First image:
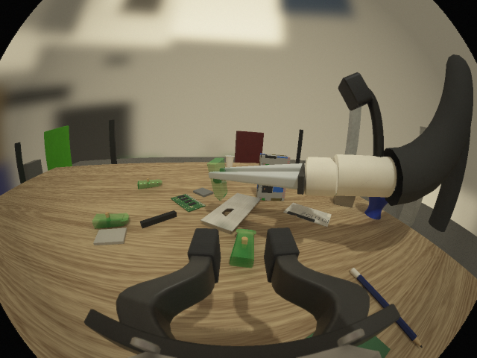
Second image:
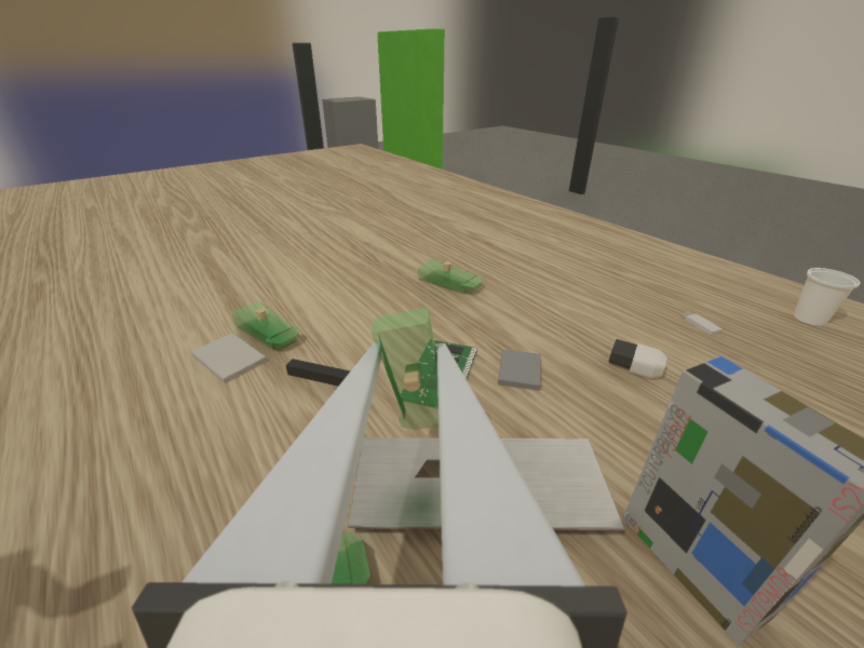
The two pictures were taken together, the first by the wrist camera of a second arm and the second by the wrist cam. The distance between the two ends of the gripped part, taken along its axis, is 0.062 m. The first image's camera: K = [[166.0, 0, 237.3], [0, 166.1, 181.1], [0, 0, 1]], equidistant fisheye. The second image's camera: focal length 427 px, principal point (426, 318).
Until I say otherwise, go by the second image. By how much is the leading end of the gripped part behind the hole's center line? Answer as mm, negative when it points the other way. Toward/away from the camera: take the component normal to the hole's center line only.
+6.3
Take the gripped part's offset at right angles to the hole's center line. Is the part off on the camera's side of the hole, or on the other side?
the other side
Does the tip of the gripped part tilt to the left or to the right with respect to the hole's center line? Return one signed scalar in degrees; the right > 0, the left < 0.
+12
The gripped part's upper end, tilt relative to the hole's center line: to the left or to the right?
left
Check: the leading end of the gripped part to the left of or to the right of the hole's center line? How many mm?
left, 8.0 mm
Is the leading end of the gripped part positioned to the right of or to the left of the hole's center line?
left
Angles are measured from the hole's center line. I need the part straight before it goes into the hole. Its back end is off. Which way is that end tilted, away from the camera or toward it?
Away from the camera.
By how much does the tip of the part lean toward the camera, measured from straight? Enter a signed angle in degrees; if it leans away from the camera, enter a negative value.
4°
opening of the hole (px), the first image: (227, 211)
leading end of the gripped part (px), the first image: (221, 198)
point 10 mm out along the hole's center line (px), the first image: (227, 206)
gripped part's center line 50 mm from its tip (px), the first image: (216, 168)
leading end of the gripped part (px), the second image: (429, 424)
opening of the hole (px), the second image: (443, 468)
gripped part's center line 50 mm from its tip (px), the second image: (406, 341)
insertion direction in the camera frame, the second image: [0.00, 0.85, 0.53]
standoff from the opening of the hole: 25.9 mm
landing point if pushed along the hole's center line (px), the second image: (429, 458)
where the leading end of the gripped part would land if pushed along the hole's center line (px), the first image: (221, 212)
